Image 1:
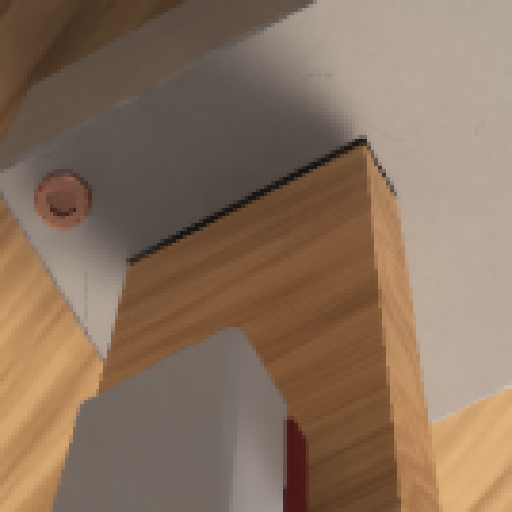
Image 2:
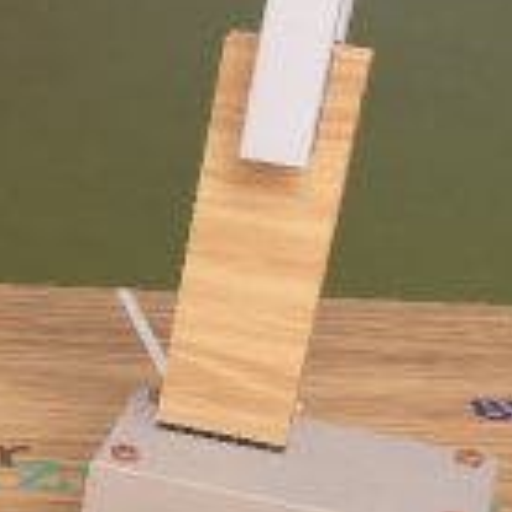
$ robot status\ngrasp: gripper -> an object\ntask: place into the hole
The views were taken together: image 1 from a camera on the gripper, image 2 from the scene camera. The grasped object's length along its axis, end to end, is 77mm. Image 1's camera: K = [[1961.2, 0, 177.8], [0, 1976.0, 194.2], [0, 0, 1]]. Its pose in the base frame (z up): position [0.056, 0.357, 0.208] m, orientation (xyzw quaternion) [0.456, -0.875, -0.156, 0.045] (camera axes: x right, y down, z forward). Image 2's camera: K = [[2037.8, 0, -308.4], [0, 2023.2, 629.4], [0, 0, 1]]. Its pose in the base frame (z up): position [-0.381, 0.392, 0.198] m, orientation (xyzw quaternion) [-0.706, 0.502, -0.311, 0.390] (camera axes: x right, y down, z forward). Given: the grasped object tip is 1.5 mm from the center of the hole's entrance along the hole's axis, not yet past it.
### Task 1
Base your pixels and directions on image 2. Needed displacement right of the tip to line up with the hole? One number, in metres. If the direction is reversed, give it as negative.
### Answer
-0.0001

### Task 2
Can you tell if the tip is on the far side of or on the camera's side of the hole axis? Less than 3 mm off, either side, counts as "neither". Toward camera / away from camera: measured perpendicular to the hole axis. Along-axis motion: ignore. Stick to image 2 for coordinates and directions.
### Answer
neither
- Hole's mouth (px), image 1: (261, 229)
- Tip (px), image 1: (261, 234)
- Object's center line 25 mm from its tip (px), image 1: (255, 336)
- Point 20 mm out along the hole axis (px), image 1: (255, 307)
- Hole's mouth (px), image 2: (221, 434)
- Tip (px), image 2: (222, 427)
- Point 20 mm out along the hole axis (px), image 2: (239, 341)
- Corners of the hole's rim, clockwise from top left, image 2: (161, 415), (289, 441), (283, 454), (153, 427)
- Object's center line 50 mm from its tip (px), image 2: (271, 185)
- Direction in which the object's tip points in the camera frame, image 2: [-0.05, 0.86, 0.50]
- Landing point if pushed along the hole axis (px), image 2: (221, 434)
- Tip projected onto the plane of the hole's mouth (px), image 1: (262, 229)

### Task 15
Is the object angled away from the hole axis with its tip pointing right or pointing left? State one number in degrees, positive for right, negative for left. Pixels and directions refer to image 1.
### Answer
0

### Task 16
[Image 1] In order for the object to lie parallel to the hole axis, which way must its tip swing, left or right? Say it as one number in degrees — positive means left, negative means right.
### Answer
0
